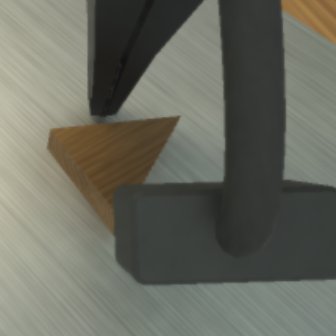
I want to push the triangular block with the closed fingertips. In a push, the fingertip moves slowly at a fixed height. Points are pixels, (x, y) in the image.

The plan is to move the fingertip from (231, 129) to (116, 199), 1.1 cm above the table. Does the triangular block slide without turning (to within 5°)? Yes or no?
No
